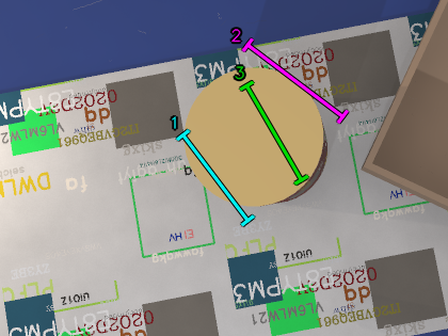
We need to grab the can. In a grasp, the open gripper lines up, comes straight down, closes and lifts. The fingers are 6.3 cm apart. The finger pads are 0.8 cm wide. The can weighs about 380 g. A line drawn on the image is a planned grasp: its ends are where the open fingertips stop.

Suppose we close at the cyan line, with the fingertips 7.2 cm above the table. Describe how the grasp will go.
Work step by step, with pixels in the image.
Open fingertips: (183, 135) and (247, 220)
Way in: clear.
The fingers overlap it by 3.8 cm from their tips.
They meet a corner or a slope.
That's too steep for friction to hold.
Answer: It slips out as the fingers close.
